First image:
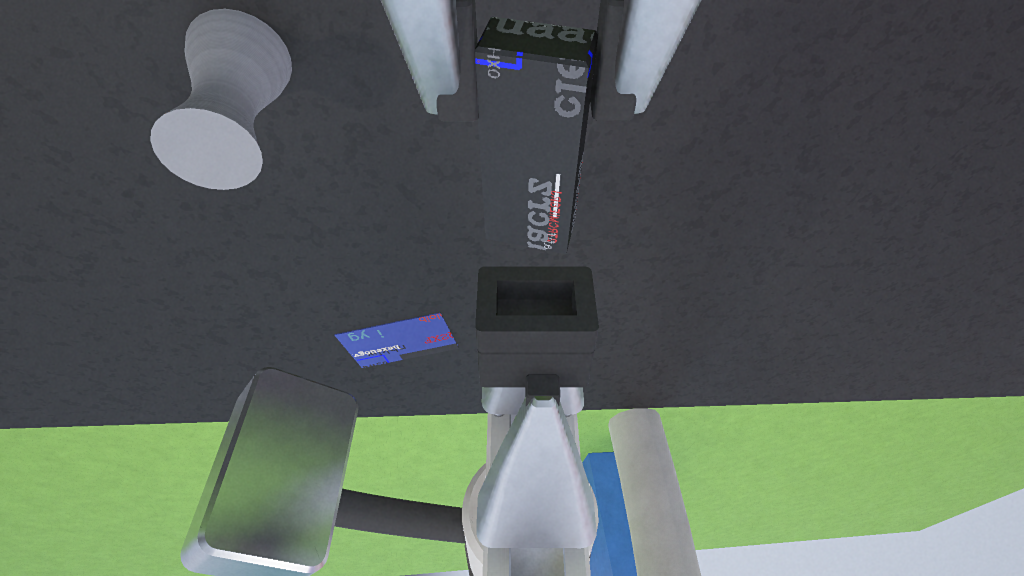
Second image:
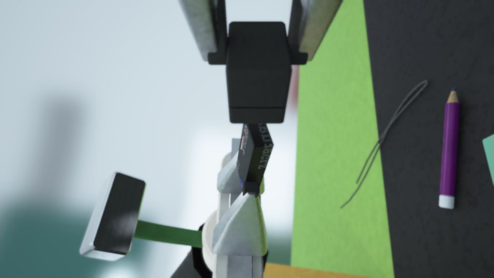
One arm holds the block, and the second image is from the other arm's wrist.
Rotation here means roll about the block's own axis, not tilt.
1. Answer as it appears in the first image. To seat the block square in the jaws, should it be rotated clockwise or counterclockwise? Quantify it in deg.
14 degrees counterclockwise

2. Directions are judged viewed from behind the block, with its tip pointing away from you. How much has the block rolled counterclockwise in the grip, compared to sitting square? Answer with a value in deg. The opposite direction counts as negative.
-14

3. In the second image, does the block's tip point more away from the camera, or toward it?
Toward
